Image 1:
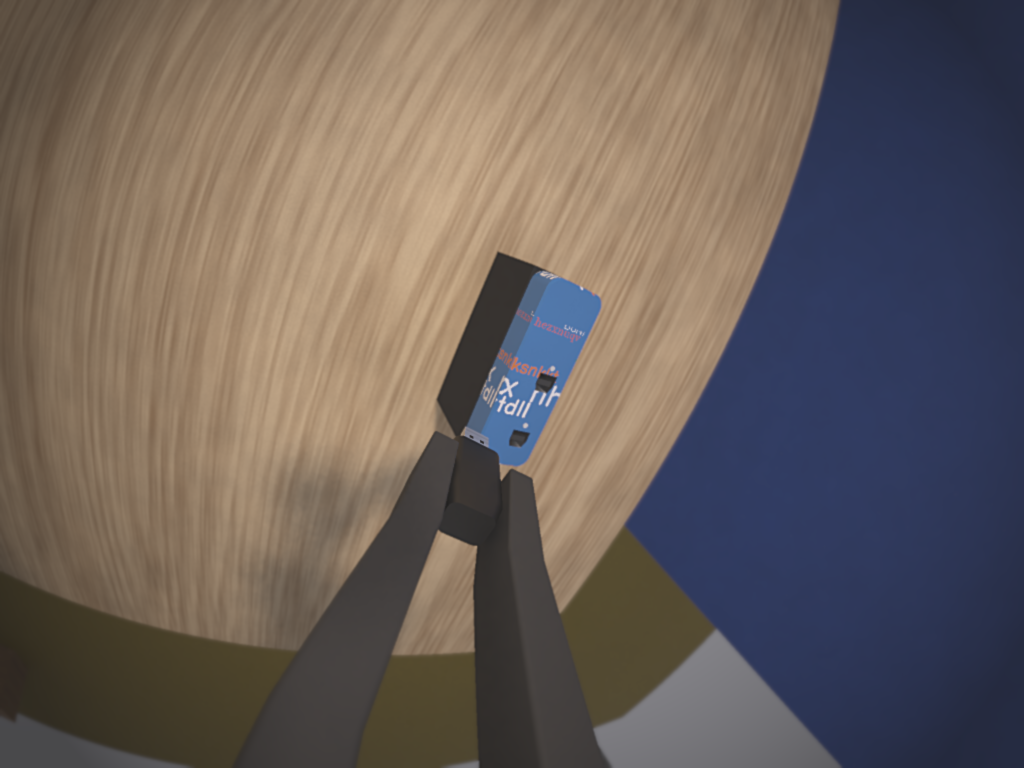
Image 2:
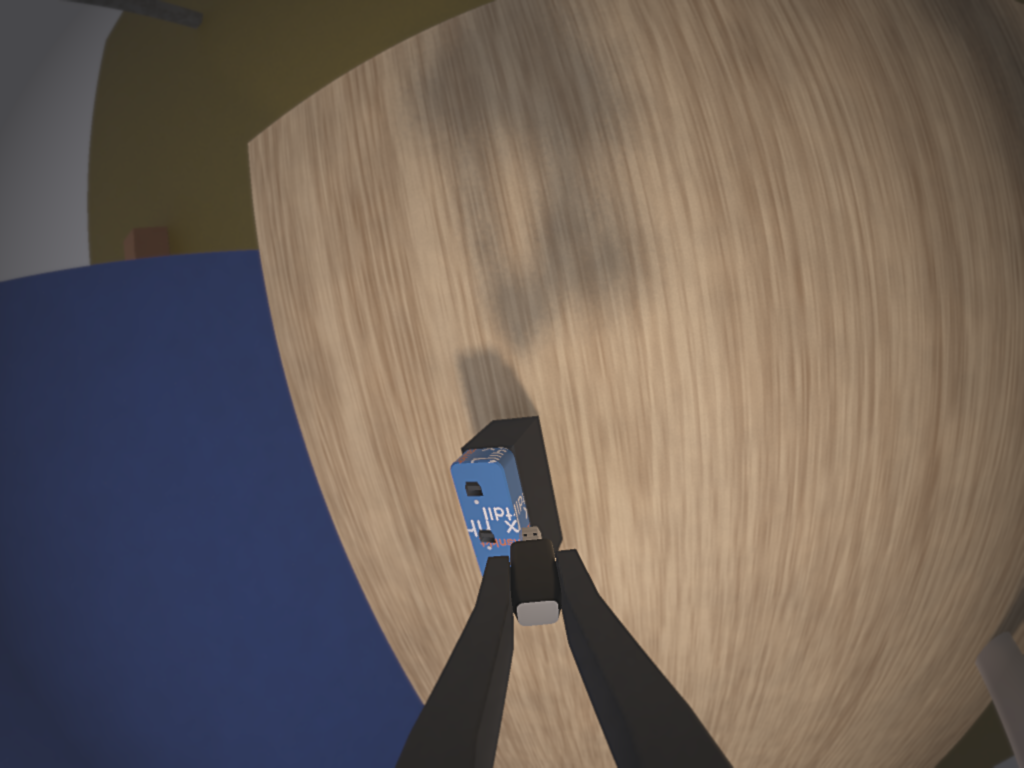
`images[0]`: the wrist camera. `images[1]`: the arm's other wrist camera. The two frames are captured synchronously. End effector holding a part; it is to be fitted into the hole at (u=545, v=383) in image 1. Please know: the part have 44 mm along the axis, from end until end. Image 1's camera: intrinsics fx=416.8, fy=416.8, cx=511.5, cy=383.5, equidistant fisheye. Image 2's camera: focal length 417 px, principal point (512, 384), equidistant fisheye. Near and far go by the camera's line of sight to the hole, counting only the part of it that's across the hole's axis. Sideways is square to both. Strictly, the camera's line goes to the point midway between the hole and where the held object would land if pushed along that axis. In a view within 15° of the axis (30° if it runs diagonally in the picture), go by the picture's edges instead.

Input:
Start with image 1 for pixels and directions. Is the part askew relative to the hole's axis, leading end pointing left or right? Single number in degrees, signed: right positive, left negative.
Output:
11
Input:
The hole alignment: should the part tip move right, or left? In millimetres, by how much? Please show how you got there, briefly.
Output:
Leading end at (471, 441), hole at (545, 383)
Gap along the axis ≈ 24.2 mm
Pushed straight in, it lands at (451, 405)
Its miss has a component of 86.7 px left
Scale that way ≈ 2.69 px/mm
Offset = 86.7 / 2.69 = 32.2 mm
Answer: 32.2 mm right
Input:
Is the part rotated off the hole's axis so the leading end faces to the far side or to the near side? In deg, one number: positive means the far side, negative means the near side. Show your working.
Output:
Leading end at (471, 441)
30 mm back along its center line: (468, 492)
If it were straight, that would be at (507, 501)
The difference has a component of 26.7 px to the near side
At about 2.89 px/mm, that's 26.7 / 2.89 = 9.2 mm
Its rear end leans asin(9.2 / 30) = 18° that way, so its leading end points to the far side
Answer: 18
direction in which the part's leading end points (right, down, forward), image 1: [-0.06, -0.30, 0.95]
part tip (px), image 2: (529, 534)
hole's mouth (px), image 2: (486, 536)
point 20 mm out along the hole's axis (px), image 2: (468, 561)
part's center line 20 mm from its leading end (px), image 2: (533, 566)
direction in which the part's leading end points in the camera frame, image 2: [-0.01, -0.20, 0.98]
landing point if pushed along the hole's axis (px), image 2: (547, 502)
